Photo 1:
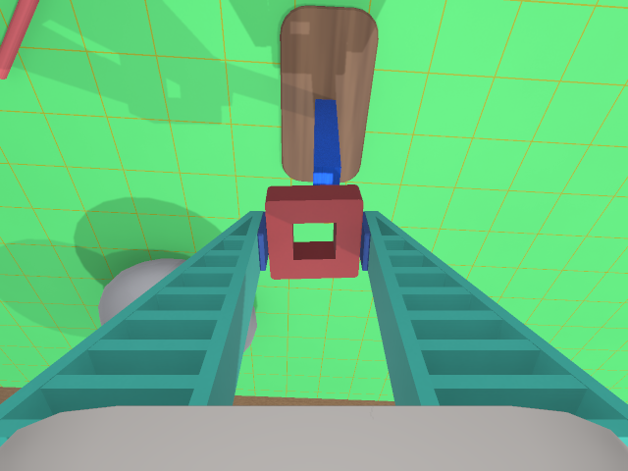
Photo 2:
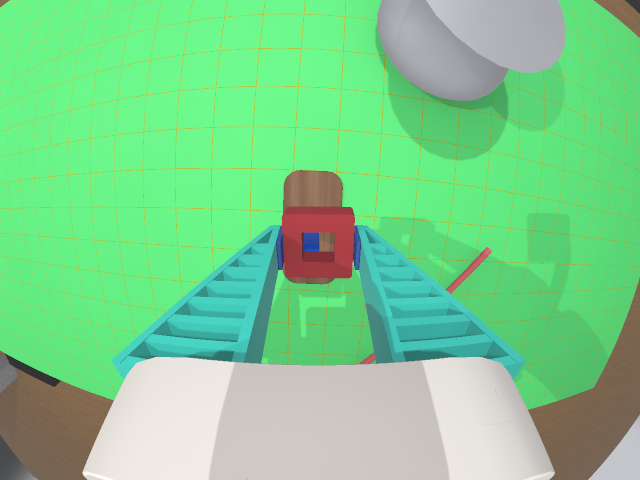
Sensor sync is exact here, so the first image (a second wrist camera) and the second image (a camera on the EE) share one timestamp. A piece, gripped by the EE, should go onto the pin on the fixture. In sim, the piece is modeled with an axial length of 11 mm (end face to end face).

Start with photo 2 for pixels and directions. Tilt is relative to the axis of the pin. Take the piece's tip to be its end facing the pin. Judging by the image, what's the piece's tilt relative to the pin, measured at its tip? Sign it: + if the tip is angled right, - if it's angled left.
3°
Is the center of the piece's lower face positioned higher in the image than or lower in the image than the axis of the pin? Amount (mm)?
11.3 mm higher
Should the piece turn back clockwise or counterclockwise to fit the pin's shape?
clockwise
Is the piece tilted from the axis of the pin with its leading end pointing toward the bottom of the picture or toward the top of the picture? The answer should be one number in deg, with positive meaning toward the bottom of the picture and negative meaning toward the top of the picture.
-9
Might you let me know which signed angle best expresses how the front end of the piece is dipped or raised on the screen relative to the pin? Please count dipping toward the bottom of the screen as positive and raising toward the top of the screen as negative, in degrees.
-9°
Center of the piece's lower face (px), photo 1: [313, 224]
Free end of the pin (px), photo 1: [326, 178]
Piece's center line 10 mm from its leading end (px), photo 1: [314, 239]
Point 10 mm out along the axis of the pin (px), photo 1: [327, 194]
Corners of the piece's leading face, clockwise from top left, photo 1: [266, 185], [359, 184], [354, 259], [272, 260]
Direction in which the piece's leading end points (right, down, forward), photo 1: [-0.03, -0.53, 0.84]
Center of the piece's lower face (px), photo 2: [319, 237]
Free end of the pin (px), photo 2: [309, 253]
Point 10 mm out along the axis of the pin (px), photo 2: [309, 259]
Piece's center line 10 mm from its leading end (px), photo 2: [318, 246]
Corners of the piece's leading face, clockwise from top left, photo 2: [285, 206], [353, 206], [350, 266], [288, 265]
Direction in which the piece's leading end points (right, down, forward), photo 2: [0.03, -0.42, 0.91]
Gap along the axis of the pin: 12.3 mm
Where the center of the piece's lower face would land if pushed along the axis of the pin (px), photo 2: [318, 231]
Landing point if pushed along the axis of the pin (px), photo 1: [313, 203]
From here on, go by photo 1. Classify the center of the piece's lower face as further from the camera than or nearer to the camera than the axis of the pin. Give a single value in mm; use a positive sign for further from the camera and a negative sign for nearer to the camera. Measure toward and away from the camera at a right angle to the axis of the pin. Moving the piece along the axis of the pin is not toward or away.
+11.3
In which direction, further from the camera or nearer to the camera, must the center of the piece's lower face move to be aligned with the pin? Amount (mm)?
11.3 mm nearer
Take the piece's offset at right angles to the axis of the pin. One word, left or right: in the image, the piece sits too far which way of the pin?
left
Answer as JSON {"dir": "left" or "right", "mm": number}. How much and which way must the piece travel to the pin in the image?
{"dir": "right", "mm": 4.8}
